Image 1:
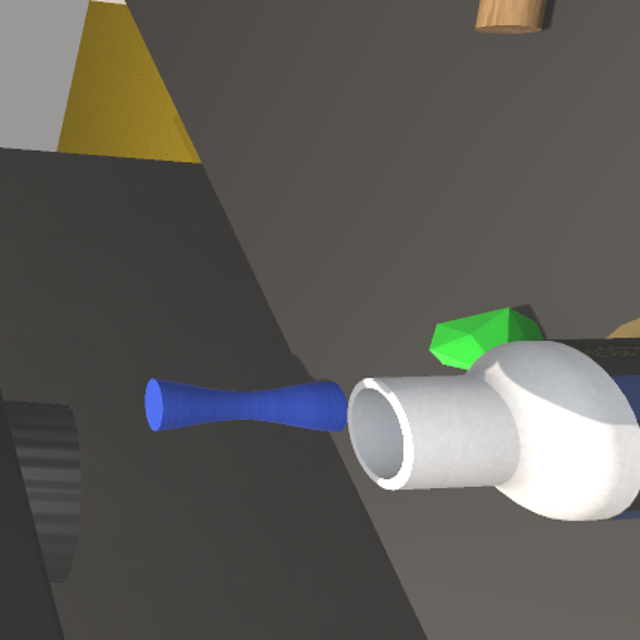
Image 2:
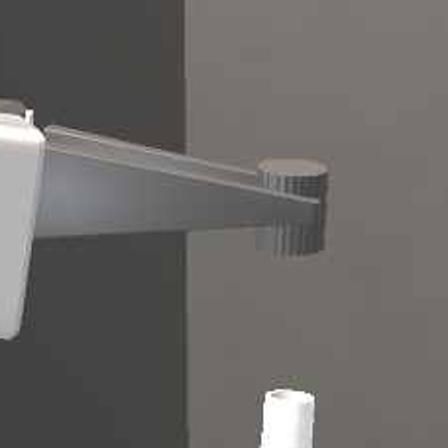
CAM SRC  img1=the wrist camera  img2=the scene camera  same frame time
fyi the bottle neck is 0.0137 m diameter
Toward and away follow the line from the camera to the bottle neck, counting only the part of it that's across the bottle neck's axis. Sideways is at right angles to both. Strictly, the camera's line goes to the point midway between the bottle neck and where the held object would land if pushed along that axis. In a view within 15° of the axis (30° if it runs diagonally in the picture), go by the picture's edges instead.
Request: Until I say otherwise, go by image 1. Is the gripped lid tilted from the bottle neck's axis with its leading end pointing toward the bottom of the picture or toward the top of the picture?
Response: Down
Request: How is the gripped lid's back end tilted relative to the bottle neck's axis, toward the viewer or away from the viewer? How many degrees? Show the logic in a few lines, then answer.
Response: If it were straight, the gripped lid would be seen about 84° from end-on
It's seen about 78° from end-on
Its back end leans 84 - 78 = 6° toward the viewer, so its leading end points away from the viewer
Answer: 6° toward
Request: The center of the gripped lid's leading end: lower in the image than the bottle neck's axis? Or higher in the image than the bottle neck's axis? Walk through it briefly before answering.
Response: Leading end at (62, 488), bottle neck at (376, 432)
Gap along the axis ≈ 41.5 mm
Pushed straight on, it lands at (385, 475)
Its miss has a component of 44.3 px toward the bottom of the picture
Scale that way ≈ 8.57 px/mm
Offset = 44.3 / 8.57 = 5.2 mm
Answer: Lower
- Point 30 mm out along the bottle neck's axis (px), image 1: (150, 440)
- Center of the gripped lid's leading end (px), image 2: (288, 245)
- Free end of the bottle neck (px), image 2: (290, 396)
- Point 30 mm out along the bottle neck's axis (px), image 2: (297, 289)
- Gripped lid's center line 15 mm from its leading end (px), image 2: (291, 193)
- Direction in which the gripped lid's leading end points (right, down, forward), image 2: [-0.05, 0.96, 0.28]
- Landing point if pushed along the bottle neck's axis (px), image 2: (278, 391)
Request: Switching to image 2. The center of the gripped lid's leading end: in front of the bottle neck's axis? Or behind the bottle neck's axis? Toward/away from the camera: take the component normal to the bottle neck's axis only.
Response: Behind
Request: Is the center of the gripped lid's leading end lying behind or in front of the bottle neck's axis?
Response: Behind
